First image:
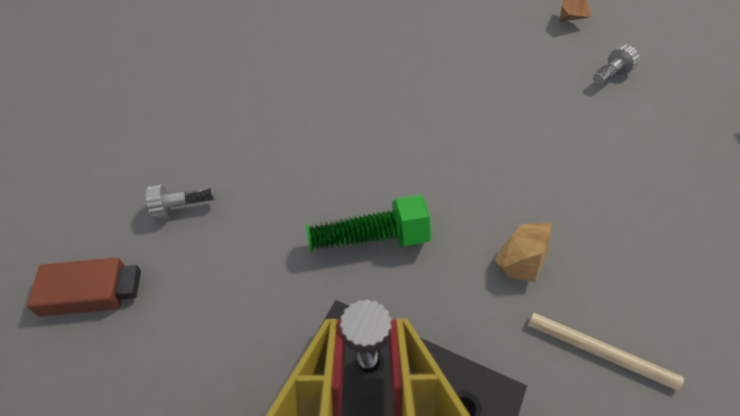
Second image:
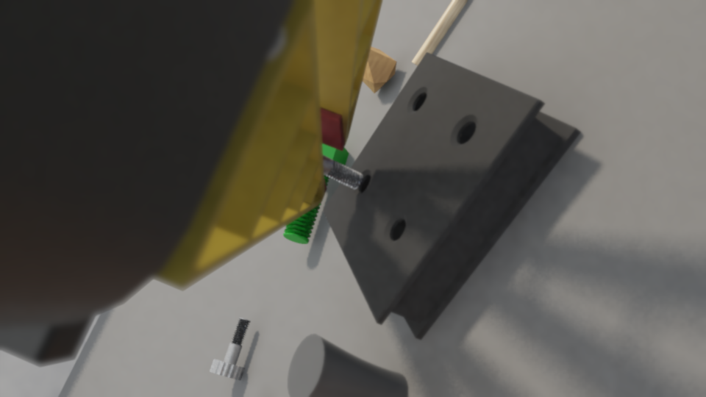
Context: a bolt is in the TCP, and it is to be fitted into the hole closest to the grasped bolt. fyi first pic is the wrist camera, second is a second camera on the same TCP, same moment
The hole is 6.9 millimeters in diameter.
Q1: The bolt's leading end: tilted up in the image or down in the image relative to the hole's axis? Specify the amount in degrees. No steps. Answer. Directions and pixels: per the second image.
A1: 2° up

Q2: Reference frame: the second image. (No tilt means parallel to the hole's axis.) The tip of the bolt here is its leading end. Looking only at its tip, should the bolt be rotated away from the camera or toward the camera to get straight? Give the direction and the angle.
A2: Away from the camera, 4°

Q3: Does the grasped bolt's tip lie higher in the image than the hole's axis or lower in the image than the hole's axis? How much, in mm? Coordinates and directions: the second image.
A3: 0 mm

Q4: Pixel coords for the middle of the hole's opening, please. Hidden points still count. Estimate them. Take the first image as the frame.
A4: [368, 361]

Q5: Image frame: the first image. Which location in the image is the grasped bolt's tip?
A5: [367, 359]

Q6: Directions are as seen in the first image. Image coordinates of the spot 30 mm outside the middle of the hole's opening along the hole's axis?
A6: [369, 323]

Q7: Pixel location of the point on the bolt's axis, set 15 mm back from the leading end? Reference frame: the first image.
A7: [366, 338]

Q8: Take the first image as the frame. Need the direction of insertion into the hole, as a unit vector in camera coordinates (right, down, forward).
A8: [0.00, 0.59, 0.81]

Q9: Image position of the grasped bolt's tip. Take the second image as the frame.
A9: [358, 181]

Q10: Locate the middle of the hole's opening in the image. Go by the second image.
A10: [362, 182]

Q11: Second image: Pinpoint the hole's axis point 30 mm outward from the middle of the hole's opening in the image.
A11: [286, 142]

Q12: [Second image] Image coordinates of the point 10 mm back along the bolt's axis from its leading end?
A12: [333, 169]

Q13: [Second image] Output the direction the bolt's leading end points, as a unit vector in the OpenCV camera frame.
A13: [0.83, 0.39, 0.38]

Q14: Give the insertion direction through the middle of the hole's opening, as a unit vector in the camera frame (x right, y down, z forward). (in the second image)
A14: [0.80, 0.41, 0.44]

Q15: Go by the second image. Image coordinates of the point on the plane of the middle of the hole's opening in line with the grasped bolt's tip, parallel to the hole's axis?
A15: [361, 183]

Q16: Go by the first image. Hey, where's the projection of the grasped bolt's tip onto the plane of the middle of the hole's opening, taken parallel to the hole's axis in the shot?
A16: [367, 361]
